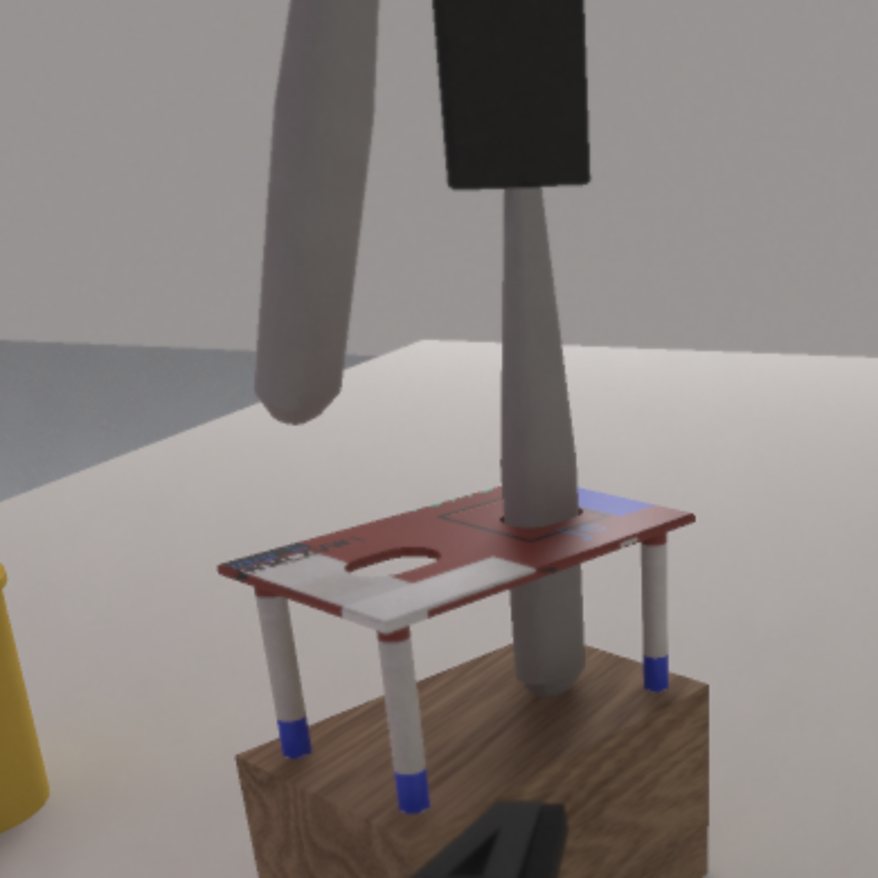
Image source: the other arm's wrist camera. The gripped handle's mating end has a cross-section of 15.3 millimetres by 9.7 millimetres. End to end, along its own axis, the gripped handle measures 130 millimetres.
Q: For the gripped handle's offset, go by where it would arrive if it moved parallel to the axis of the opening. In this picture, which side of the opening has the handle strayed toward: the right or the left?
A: It has strayed toward the left.
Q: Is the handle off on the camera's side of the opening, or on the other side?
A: the other side
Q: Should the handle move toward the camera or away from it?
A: toward
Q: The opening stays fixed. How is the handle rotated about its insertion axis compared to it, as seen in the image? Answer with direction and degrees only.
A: counterclockwise 19 degrees
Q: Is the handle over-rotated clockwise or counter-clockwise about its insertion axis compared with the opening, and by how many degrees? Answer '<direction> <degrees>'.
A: counter-clockwise 19
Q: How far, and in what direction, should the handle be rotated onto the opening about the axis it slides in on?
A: 19 degrees clockwise
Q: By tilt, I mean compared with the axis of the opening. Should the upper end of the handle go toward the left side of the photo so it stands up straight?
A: Yes
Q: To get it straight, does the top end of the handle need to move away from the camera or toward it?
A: Away
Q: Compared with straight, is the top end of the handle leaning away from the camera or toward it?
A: Toward
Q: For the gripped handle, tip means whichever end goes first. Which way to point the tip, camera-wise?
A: Toward the camera.
